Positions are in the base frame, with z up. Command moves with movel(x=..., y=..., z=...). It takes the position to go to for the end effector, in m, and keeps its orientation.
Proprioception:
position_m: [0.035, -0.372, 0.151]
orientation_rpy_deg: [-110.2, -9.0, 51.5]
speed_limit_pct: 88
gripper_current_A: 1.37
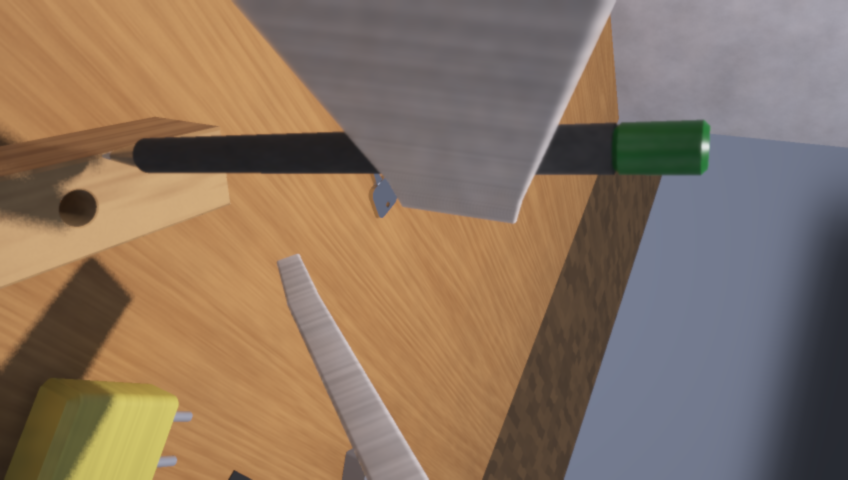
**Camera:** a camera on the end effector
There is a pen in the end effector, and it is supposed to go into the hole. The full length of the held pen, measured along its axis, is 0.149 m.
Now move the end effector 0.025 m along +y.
movel(x=0.035, y=-0.347, z=0.151)

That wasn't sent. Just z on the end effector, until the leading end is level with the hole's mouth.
movel(x=0.035, y=-0.372, z=0.140)
